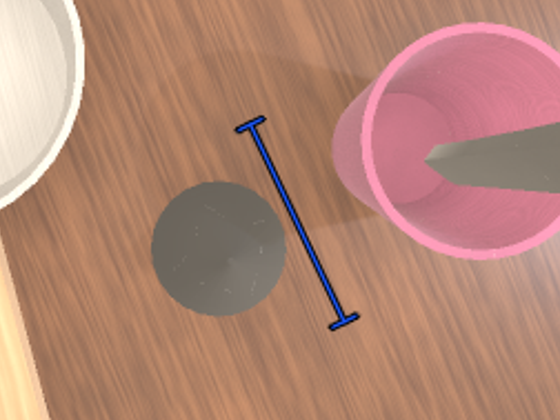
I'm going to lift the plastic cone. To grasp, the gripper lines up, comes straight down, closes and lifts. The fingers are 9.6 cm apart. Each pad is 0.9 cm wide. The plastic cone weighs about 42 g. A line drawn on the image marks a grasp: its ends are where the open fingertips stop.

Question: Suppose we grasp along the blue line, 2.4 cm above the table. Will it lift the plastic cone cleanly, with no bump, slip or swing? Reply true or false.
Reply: false
